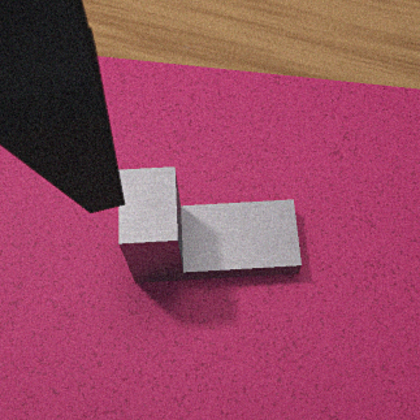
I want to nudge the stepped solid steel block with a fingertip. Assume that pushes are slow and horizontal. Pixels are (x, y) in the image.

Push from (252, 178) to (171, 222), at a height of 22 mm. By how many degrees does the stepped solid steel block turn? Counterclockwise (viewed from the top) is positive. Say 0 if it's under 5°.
13
